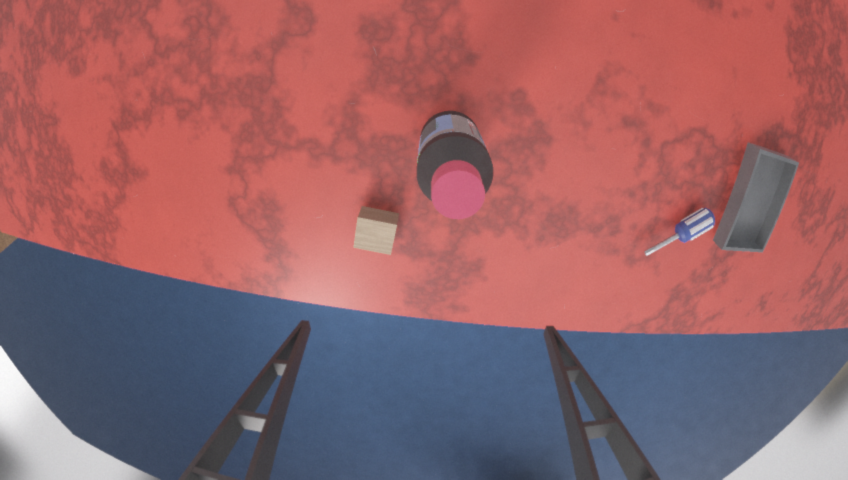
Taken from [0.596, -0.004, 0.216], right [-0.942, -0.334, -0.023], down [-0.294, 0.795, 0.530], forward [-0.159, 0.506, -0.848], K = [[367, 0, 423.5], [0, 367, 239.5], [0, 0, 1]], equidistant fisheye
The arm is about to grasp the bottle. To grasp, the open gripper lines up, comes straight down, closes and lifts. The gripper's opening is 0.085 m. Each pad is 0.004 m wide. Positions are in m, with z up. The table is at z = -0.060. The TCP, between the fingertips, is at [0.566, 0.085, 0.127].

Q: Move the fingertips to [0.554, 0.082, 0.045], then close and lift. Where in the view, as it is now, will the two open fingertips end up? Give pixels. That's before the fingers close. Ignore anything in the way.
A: [373, 219] and [529, 222]

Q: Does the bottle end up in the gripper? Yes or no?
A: No

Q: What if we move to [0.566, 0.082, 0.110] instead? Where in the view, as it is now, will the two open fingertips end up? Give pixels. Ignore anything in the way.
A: [321, 289] and [539, 294]

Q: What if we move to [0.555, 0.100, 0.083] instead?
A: [350, 288] and [527, 292]

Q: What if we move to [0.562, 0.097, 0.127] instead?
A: [315, 347] and [536, 352]

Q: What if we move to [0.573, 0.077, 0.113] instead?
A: [304, 282] and [531, 287]

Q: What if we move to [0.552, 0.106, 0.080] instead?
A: [355, 294] and [525, 297]

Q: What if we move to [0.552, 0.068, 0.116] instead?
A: [361, 285] and [590, 287]

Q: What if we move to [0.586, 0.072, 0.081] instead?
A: [299, 219] and [493, 222]

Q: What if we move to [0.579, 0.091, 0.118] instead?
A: [283, 310] and [502, 317]
